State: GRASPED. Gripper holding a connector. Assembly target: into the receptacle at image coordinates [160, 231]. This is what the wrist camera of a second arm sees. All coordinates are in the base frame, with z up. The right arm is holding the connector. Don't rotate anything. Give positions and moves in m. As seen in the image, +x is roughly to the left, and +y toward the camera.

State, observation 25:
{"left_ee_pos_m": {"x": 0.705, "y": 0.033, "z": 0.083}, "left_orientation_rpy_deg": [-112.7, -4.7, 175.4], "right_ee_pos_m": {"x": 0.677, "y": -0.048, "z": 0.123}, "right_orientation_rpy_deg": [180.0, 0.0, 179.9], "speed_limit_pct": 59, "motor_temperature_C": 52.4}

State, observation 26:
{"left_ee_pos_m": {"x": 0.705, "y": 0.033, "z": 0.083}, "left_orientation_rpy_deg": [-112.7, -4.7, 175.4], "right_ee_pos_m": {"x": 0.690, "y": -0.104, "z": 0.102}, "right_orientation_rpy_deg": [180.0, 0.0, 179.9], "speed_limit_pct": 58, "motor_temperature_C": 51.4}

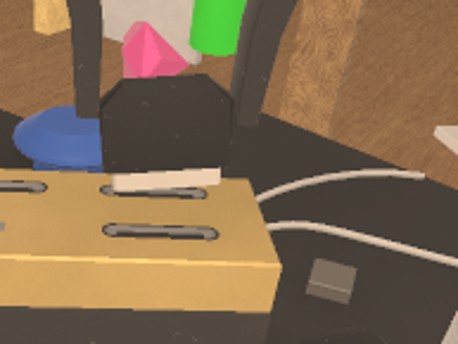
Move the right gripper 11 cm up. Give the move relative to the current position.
{"x": 0.000, "y": 0.000, "z": 0.110}
